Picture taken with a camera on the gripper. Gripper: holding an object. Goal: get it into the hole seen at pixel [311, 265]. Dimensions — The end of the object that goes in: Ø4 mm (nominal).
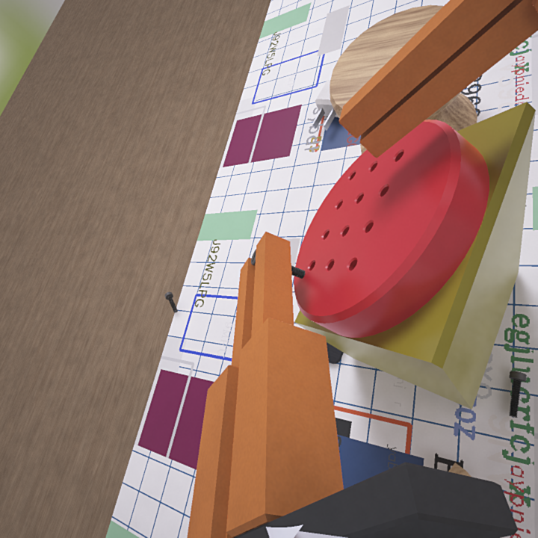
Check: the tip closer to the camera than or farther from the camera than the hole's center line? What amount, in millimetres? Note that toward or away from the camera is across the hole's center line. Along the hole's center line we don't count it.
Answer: 2.1 mm farther
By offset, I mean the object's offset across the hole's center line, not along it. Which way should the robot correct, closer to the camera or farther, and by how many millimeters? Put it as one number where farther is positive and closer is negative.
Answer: -2.1 mm
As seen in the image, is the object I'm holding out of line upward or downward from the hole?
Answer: downward
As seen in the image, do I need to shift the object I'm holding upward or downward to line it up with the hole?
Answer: upward
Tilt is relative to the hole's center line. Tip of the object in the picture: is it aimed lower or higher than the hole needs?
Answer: higher
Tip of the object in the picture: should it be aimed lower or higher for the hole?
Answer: lower
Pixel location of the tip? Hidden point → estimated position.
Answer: (303, 274)
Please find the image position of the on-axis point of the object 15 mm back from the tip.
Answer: (272, 262)
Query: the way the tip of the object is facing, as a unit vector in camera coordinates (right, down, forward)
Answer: [0.89, 0.34, 0.31]
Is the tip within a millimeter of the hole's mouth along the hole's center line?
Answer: Yes
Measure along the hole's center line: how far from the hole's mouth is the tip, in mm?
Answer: 0.4 mm
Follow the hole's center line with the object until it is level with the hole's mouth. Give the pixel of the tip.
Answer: (303, 275)
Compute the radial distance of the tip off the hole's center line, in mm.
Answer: 5.5
